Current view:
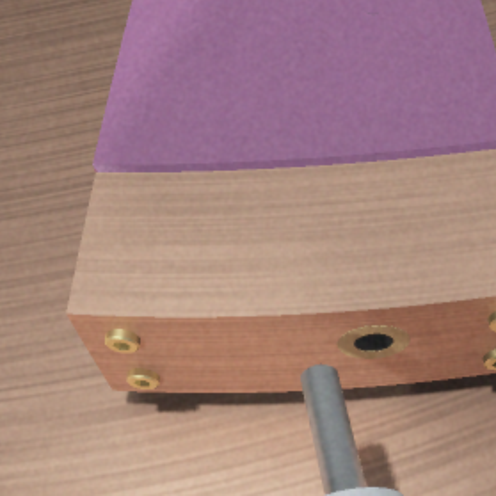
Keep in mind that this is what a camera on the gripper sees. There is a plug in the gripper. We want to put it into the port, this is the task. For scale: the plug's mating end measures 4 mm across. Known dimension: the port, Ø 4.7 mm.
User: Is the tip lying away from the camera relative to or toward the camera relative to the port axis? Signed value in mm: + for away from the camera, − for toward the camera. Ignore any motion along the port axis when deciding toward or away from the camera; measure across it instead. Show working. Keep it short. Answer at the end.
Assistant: Tip at [318, 371], port at [373, 342]
Gap along the axis ≈ 7.3 mm
Pushed straight in, it lands at [316, 315]
Its miss has a component of 29.8 px toward the camera
Scale that way ≈ 4.07 px/mm
Offset = 29.8 / 4.07 = 7.3 mm
Final answer: -7.3

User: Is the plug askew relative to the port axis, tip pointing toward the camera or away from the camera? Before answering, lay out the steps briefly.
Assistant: Tip at [318, 371]
10 mm back along its center line: [335, 446]
If it were straight, that would be at [321, 454]
The difference has a component of 5.3 px toward the camera
At about 3.4 px/mm, that's 5.3 / 3.4 = 1.6 mm
Its back end leans asin(1.6 / 10) = 9° that way, so its tip points away from the camera
Final answer: away

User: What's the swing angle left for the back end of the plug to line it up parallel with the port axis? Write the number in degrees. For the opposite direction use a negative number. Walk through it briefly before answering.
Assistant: Tip at [318, 371]
10 mm back along its center line: [335, 446]
If it were straight, that would be at [321, 454]
The difference has a component of 14.5 px right
At about 10.28 px/mm, that's 14.5 / 10.28 = 1.4 mm
Its back end leans asin(1.4 / 10) = 8° that way, so its tip points left
Final answer: 8

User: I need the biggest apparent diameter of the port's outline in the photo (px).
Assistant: 40

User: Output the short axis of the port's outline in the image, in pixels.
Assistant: 18

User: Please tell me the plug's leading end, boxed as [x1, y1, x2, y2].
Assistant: [305, 363, 331, 378]

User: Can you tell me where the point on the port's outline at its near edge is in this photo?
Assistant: [373, 333]

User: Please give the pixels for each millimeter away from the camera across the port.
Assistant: 3.8

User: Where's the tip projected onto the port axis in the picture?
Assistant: [378, 395]
